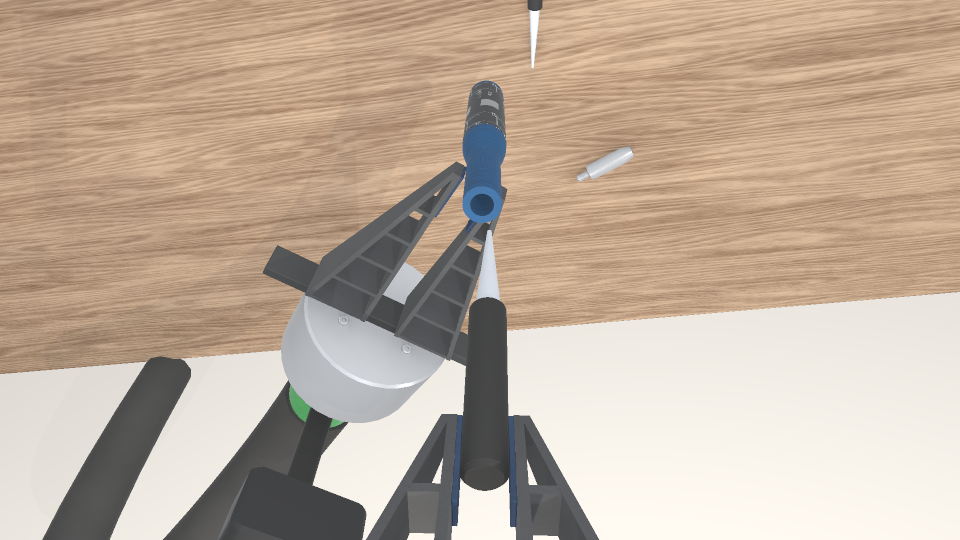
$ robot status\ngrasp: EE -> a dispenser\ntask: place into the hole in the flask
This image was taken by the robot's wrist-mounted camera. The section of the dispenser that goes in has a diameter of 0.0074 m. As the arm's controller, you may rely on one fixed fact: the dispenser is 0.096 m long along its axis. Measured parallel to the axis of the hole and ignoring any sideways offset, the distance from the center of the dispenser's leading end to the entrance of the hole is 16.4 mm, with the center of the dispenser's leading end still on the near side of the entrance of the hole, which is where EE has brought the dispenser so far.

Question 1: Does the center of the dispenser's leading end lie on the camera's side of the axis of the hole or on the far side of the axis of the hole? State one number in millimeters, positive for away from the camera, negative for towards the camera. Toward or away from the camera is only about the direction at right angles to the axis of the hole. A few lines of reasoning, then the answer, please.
Tip at [489, 231], hole at [482, 204]
Gap along the axis ≈ 16.4 mm
Pushed straight in, it lands at [489, 212]
Its miss has a component of 6.9 px away from the camera
Scale that way ≈ 2.67 px/mm
Offset = 6.9 / 2.67 = 2.6 mm
So: 2.6
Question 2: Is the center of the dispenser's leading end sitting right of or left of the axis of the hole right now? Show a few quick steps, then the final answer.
Tip at [489, 231], hole at [482, 204]
Gap along the axis ≈ 16.4 mm
Pushed straight in, it lands at [489, 212]
Its miss has a component of 7.8 px right
Scale that way ≈ 2.88 px/mm
Offset = 7.8 / 2.88 = 2.7 mm
So: Right
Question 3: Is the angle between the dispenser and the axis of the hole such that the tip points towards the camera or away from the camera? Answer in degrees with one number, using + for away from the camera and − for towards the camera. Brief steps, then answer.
If it were straight, the dispenser would be seen about 25° from end-on
It's seen about 32° from end-on
Its back end leans 32 - 25 = 7° away from the camera, so its tip points towards the camera
So: -7
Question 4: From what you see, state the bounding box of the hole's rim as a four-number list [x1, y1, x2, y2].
[470, 193, 494, 215]
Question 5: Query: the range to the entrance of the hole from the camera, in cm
22.8 cm
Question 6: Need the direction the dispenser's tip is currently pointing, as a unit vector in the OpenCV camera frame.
[0.02, -0.58, 0.82]
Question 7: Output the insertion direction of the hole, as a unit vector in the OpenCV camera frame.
[0.02, -0.47, 0.88]
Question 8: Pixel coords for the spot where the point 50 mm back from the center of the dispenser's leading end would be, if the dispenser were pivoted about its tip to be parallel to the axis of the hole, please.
[488, 312]
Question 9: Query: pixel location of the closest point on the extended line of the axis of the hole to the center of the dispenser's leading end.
[481, 224]
